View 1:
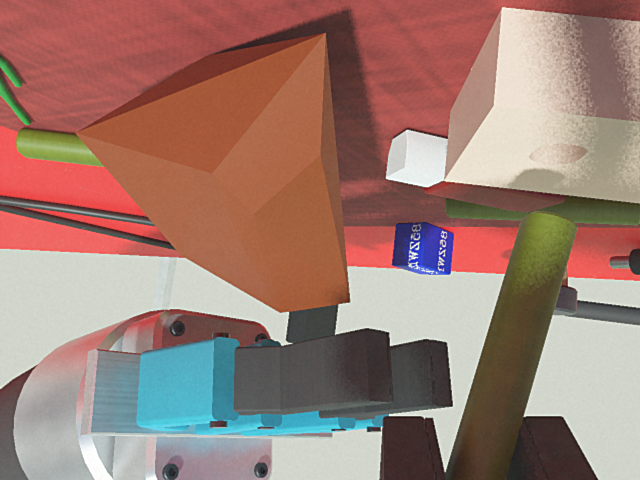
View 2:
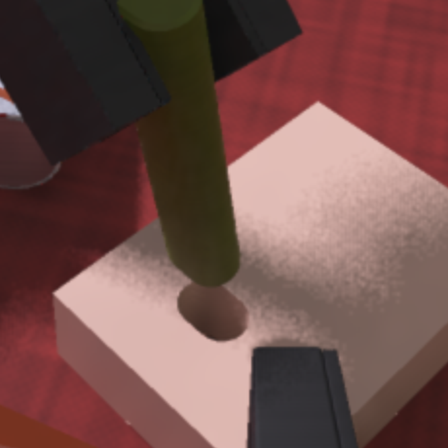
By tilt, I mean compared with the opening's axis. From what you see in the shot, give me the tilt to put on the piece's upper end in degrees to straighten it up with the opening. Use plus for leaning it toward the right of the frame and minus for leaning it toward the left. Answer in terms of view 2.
8°
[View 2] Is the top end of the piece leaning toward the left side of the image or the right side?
Left side
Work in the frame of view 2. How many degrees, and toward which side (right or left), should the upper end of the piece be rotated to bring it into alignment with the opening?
8° to the right
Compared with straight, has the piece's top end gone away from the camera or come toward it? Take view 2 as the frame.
Toward
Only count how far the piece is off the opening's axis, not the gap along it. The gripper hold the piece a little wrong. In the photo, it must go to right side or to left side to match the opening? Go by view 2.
Right side
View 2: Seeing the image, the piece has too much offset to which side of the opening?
The left
